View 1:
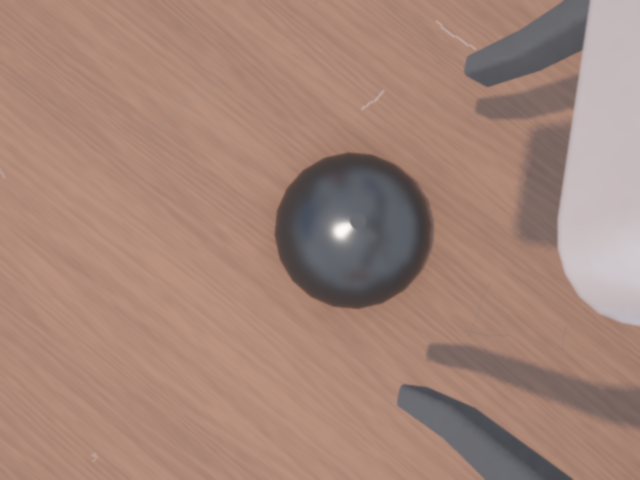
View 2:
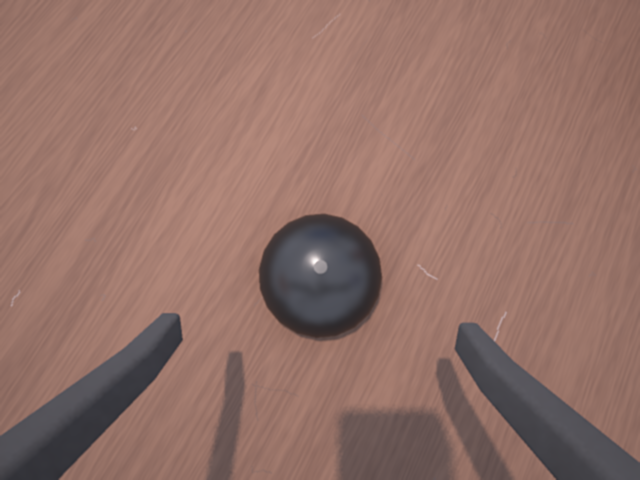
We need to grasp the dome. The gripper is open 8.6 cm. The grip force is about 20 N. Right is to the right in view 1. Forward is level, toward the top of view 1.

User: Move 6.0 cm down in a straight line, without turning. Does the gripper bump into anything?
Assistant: Yes.
